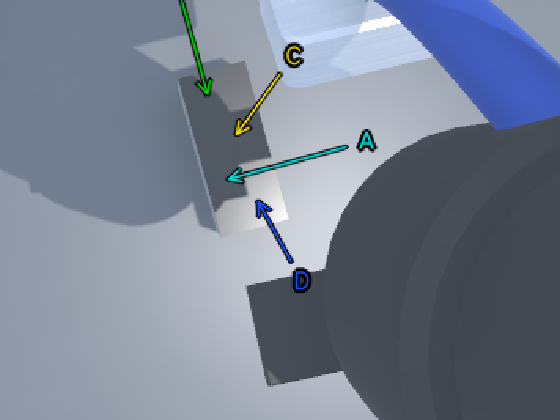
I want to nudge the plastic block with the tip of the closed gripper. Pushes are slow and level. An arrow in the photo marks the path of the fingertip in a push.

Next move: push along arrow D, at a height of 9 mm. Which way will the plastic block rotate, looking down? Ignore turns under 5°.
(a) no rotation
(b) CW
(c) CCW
a
